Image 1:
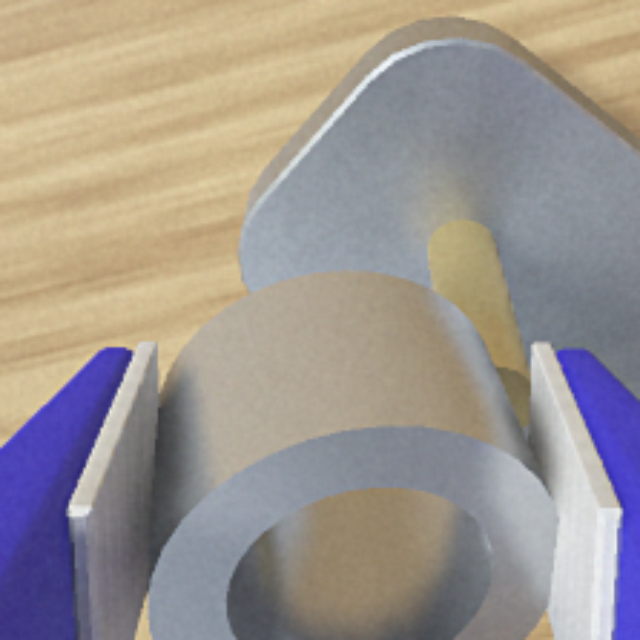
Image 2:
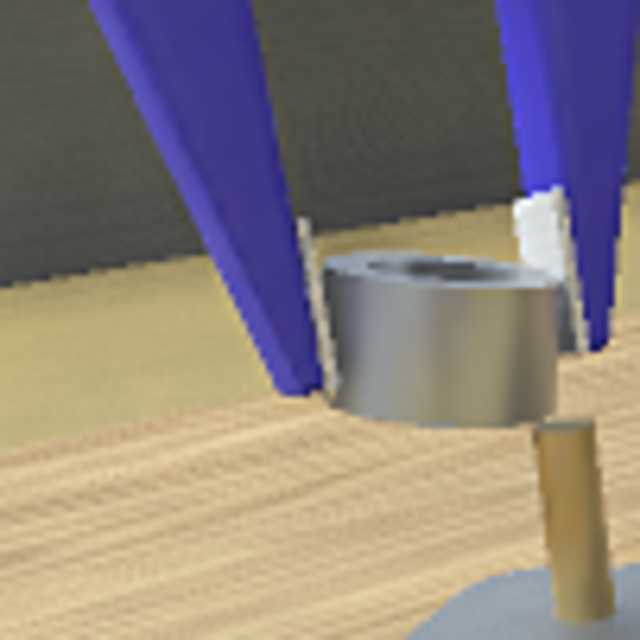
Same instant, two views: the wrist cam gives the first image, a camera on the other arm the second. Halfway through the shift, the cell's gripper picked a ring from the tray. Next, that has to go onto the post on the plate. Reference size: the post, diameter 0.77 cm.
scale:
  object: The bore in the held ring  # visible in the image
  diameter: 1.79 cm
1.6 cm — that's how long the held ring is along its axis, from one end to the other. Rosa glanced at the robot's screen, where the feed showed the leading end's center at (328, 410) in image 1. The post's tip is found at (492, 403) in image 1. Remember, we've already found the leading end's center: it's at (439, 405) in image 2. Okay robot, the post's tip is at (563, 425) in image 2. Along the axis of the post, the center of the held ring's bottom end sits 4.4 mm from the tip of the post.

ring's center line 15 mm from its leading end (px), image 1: (360, 579)
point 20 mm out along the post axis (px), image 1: (536, 618)
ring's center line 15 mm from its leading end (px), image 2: (443, 276)
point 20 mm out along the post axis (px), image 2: (543, 257)
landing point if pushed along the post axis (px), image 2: (444, 441)
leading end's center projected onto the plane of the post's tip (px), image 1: (330, 373)
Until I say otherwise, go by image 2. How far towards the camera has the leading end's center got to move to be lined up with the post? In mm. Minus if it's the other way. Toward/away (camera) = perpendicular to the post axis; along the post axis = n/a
-1.3
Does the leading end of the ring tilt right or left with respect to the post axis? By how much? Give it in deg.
left, 9.9 degrees
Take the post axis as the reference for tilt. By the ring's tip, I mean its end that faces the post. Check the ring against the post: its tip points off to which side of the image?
Left
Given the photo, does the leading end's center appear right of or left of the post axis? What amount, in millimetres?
left, 14.4 mm
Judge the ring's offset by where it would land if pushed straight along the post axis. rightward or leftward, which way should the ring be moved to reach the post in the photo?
rightward
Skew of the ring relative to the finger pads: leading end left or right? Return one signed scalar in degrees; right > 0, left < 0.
-9.0
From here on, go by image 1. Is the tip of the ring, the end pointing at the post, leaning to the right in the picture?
No
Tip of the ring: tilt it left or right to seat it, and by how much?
Right by 9.2°
